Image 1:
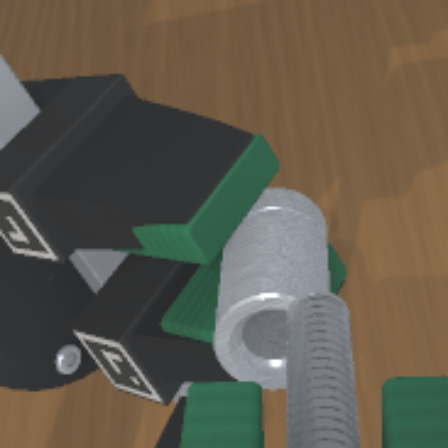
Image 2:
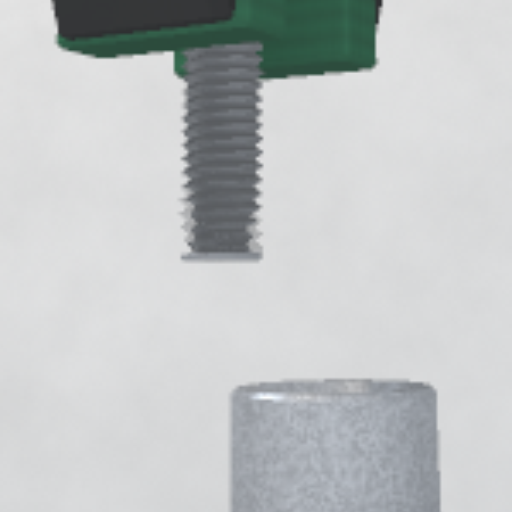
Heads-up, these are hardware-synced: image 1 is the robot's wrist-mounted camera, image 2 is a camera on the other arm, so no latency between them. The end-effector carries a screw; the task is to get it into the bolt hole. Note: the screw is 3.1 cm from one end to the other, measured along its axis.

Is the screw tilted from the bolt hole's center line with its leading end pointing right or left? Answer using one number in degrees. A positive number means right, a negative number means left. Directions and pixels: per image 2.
0

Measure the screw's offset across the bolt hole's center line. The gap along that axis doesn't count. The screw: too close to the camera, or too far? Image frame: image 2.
Too far

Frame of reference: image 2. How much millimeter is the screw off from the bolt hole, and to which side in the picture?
9.7 mm to the left

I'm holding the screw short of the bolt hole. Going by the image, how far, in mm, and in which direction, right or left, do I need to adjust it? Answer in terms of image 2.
9.7 mm, right
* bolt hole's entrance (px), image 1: (273, 344)
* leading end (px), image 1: (318, 314)
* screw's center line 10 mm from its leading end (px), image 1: (320, 381)
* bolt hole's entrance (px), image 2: (333, 386)
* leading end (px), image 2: (221, 260)
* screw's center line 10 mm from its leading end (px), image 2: (222, 151)
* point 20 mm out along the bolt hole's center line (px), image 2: (329, 138)
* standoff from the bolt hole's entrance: 10.2 mm
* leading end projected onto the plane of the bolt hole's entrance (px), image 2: (220, 377)
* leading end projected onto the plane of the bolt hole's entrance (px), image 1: (316, 256)

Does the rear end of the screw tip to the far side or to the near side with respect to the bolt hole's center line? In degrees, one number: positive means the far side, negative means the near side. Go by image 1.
0

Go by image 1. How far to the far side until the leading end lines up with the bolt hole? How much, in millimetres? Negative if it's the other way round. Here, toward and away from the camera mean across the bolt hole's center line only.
14.7
